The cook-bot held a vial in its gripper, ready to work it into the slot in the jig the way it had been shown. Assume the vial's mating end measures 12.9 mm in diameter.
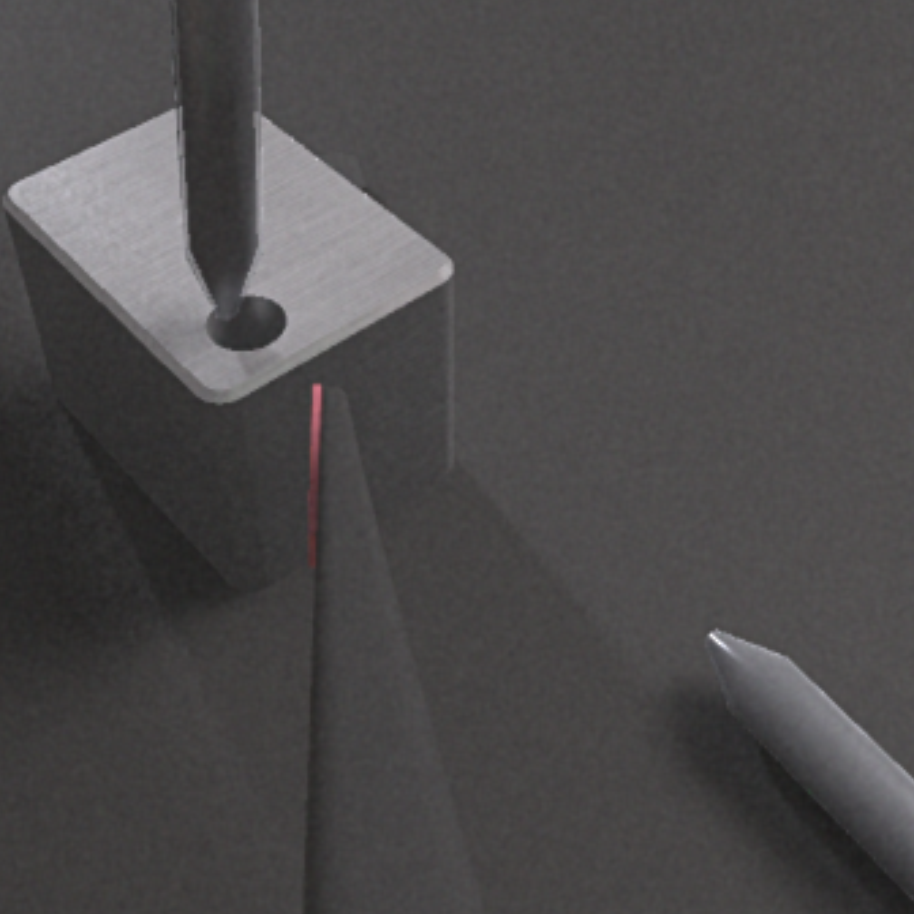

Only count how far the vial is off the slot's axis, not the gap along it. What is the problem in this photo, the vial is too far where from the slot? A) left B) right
A
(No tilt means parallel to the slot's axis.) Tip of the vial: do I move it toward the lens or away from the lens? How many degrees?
Away from the lens, 13°
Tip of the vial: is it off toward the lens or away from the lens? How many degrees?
Toward the lens, 13°
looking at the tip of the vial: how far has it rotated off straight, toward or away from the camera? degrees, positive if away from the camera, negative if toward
-13°
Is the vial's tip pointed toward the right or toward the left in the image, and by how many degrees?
Toward the left, 5°
